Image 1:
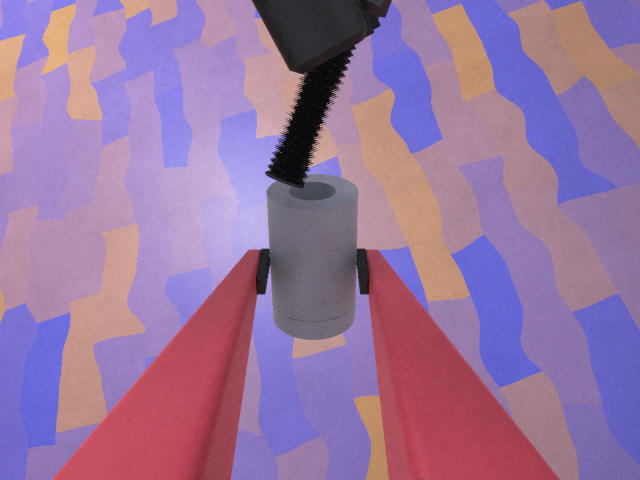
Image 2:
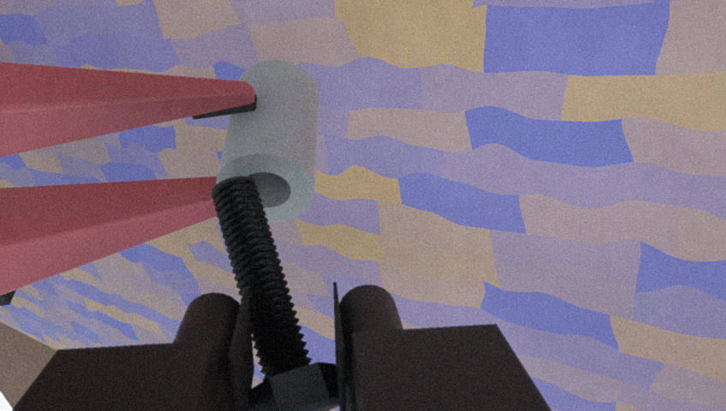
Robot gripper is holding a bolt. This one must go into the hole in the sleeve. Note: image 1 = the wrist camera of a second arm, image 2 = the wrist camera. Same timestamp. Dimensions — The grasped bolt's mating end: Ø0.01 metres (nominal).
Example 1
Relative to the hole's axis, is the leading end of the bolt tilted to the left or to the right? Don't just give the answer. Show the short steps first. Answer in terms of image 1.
Leading end at [284, 181]
20 mm back along its center line: [314, 98]
If it were straight, that would be at [281, 95]
The difference has a component of 33.5 px to the right
At about 4.53 px/mm, that's 33.5 / 4.53 = 7.4 mm
Its rear end leans asin(7.4 / 20) = 22° that way, so its leading end points to the left
Final answer: left
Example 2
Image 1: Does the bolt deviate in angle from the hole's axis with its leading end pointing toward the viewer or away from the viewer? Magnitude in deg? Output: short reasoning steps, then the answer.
If it were straight, the bolt would be seen about 68° from end-on
It's seen about 84° from end-on
Its rear end leans 84 - 68 = 16° away from the viewer, so its leading end points toward the viewer
Final answer: 16° toward
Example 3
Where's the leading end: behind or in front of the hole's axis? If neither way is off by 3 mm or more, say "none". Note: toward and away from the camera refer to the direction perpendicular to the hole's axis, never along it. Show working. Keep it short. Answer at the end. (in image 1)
Image 1: leading end at [284, 181], hole at [312, 190]
Image 2: leading end at [233, 187], hole at [265, 190]
Let g be the gap along the axis, d the offset away from image 1's camera, and s the offset to the right in image 1
s ≈ -6.6 mm
In image 1 it looks 2.3 mm out along the axis: 0.92 g + 0.39 d + 0.01 s = 2.3
In image 2 it looks -6.9 mm across the axis (right is positive): 0.93 d + 0.38 s = -6.9
Solving: g = 4.6 mm, d = -4.7 mm
Final answer: in front
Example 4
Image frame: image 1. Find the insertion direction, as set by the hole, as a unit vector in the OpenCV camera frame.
[0.01, 0.88, 0.47]
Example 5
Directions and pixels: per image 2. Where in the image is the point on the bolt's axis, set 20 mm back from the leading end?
[258, 271]
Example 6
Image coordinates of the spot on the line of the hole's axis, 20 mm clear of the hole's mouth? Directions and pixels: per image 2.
[256, 259]
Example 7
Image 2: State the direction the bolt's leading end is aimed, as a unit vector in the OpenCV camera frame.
[-0.34, -0.86, 0.38]
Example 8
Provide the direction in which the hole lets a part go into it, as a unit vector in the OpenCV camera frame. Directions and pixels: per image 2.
[-0.02, -0.73, 0.69]
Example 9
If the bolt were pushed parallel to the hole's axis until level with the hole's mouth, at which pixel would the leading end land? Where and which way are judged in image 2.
[236, 172]
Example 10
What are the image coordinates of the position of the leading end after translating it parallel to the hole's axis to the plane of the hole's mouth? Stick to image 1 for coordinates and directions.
[284, 199]
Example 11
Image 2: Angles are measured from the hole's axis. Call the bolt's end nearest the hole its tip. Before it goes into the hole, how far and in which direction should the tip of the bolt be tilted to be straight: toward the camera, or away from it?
15° away from the camera
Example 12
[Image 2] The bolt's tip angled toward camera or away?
toward
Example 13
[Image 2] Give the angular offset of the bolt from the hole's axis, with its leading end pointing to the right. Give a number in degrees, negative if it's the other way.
-23
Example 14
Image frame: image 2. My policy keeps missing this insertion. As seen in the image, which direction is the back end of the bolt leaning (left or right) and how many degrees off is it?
Right, 23 degrees
